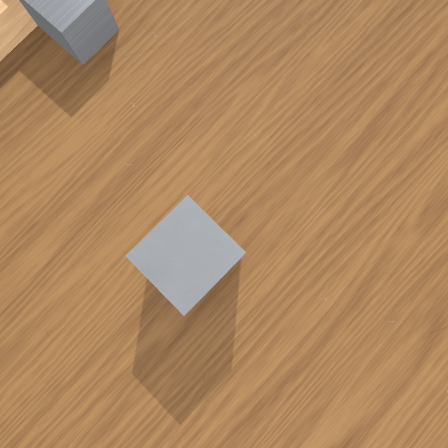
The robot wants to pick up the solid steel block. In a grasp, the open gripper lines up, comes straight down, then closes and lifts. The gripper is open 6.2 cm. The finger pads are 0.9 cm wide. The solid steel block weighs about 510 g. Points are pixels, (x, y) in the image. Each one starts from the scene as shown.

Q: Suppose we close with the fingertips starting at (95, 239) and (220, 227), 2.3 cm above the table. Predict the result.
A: A finger hits the solid steel block on the way in.

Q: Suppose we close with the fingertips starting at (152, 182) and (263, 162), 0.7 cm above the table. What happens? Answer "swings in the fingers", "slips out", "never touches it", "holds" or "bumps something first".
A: never touches it

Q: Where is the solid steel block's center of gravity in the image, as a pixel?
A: (191, 257)

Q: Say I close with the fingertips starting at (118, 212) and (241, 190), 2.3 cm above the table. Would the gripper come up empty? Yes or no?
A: Yes

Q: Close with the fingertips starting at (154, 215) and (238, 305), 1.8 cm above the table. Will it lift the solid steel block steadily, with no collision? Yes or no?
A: Yes

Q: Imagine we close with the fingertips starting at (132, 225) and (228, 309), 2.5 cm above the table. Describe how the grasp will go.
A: It's held firmly, and lifts cleanly.

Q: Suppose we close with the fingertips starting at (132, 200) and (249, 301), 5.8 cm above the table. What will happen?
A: The fingers miss it, and close on air.

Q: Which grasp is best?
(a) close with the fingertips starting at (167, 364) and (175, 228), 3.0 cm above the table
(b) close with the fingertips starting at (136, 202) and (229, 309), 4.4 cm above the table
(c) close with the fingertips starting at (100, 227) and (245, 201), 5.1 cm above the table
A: (b)

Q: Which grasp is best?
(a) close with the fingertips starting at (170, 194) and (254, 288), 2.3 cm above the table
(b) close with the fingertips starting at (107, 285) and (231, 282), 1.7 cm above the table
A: (a)

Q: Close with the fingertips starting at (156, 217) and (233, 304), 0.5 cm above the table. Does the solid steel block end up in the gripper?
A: Yes.

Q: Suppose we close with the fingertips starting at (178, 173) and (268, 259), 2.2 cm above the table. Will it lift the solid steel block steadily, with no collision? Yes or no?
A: No
